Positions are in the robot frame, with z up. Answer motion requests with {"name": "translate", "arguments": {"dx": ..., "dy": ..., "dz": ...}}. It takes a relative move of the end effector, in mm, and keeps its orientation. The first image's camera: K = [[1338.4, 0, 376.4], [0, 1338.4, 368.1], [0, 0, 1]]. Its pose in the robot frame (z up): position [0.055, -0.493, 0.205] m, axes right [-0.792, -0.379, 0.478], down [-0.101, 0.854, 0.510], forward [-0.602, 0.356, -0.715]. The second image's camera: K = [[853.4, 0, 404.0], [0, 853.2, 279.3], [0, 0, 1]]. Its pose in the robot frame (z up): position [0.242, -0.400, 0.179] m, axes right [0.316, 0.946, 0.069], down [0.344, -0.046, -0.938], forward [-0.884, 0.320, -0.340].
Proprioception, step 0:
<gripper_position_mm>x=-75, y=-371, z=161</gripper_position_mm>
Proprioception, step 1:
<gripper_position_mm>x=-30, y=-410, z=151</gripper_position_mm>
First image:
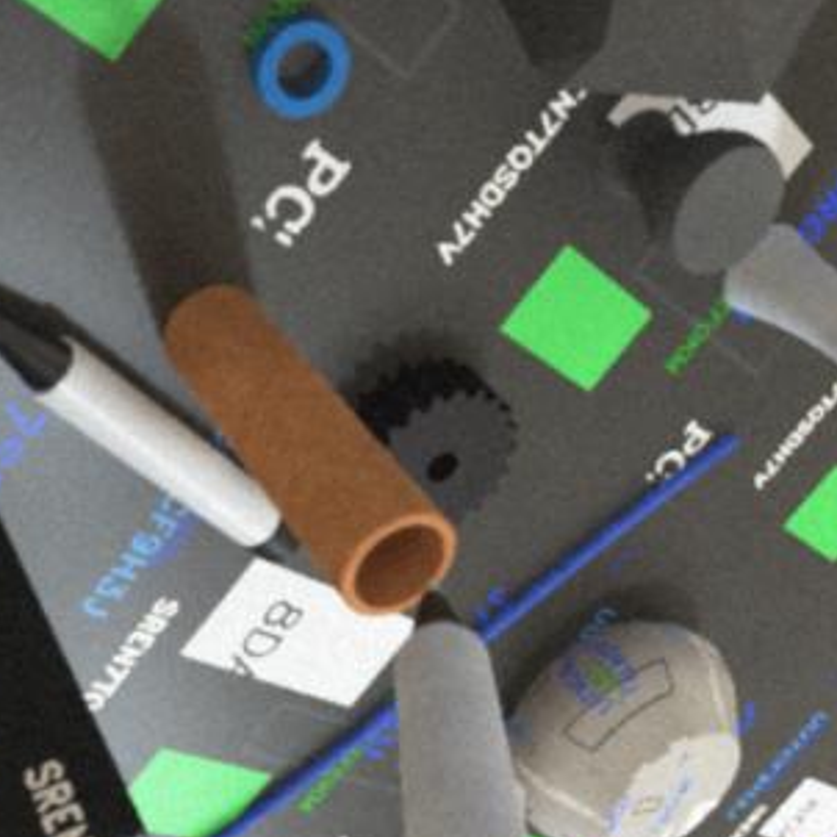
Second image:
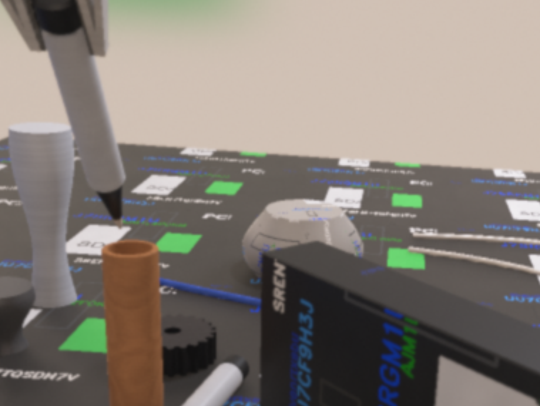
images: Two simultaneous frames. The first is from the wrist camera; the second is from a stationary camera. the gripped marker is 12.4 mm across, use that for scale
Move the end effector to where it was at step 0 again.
{"name": "translate", "arguments": {"dx": -45, "dy": 39, "dz": 10}}

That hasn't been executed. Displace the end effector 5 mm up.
{"name": "translate", "arguments": {"dx": 0, "dy": 0, "dz": 5}}
